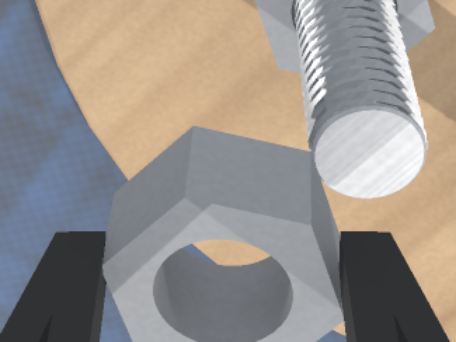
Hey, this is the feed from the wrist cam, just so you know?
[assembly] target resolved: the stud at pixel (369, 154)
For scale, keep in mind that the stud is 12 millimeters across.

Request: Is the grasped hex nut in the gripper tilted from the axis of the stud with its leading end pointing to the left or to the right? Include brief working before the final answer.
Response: Leading end at (229, 215)
10 mm back along its center line: (222, 292)
If it were straight, that would be at (231, 292)
The difference has a component of 8.1 px to the left
At about 11.3 px/mm, that's 8.1 / 11.3 = 0.7 mm
Its rear end leans asin(0.7 / 10) = 4° that way, so its leading end points to the right
So: Right
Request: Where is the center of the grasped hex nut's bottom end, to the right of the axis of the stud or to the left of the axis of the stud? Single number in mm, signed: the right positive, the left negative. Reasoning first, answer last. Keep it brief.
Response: Leading end at (229, 215), stud at (369, 154)
Gap along the axis ≈ 7.0 mm
Pushed straight on, it lands at (227, 168)
Its miss has a component of 142.2 px to the left
Scale that way ≈ 10.06 px/mm
Offset = 142.2 / 10.06 = 14.1 mm
So: -14.1
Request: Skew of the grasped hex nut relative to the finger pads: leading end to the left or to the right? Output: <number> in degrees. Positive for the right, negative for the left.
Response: 3
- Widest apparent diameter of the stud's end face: 116 px
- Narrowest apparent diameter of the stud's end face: 92 px
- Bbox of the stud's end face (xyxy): [312, 107, 426, 200]
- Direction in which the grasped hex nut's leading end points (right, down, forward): [0.06, -0.42, 0.90]
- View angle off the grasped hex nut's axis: 41 deg
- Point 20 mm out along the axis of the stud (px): (395, 303)
